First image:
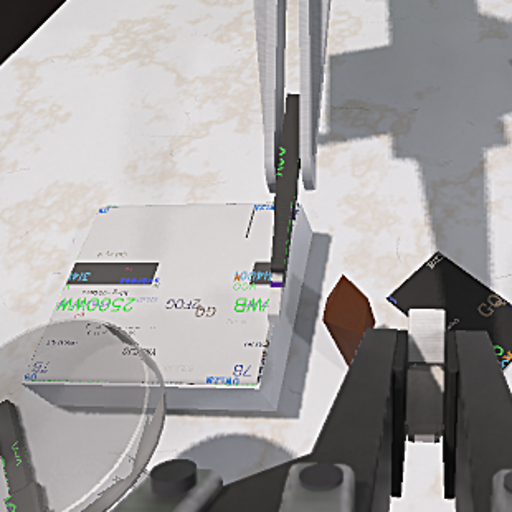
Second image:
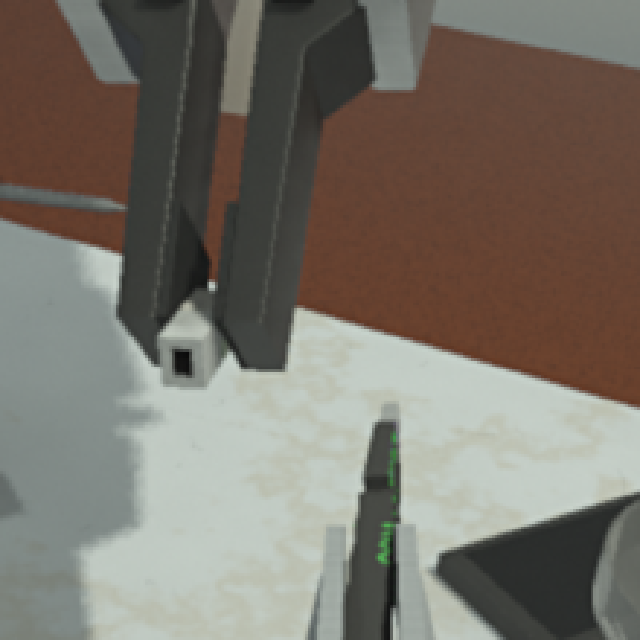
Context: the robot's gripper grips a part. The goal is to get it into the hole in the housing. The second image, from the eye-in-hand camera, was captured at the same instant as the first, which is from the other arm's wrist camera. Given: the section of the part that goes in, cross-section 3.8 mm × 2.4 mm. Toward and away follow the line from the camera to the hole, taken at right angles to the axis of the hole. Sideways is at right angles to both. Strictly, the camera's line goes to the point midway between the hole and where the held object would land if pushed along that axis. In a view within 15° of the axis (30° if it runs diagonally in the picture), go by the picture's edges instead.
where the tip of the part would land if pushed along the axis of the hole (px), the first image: [272, 325]
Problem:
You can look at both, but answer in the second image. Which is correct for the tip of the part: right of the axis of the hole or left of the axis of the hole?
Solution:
right
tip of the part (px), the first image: [273, 318]
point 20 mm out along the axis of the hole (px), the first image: [428, 232]
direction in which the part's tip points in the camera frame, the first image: [0.03, 0.83, -0.55]
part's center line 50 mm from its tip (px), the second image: [369, 610]
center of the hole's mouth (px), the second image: [182, 362]
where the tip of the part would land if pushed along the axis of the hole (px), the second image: [393, 410]
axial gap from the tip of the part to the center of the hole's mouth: 1.4 mm
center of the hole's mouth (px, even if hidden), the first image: [426, 317]
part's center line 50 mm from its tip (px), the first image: [291, 141]
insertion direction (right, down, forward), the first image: [-0.03, 0.86, -0.51]
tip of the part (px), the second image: [392, 413]
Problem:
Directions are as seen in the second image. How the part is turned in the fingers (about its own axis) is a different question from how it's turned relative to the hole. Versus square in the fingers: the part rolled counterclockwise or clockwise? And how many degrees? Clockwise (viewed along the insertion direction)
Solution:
Unclear from this view: probably between 17 degrees clockwise and 14 degrees counterclockwise. A closer look or another angle would help.
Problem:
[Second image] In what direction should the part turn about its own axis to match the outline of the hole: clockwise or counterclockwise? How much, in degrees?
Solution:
Can't tell exactly from this view: somewhere between 15 degrees clockwise and 15 degrees counterclockwise. A closer look or another angle would help.
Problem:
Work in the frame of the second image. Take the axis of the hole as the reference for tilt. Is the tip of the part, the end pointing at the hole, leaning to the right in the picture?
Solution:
No
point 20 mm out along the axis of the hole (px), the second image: [144, 416]
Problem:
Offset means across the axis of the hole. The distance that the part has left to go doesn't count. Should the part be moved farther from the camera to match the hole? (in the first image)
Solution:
No
